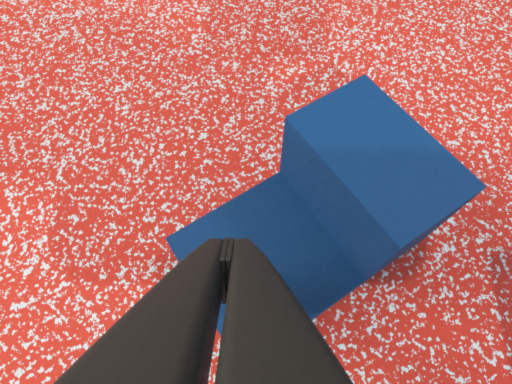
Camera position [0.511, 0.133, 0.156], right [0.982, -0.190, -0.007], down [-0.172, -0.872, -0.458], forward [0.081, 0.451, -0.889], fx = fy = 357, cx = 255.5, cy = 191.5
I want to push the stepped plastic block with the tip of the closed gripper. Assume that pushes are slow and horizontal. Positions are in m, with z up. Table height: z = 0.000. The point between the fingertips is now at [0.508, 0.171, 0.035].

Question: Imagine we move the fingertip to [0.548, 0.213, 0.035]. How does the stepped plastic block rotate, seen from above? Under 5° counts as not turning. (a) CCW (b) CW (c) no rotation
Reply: b
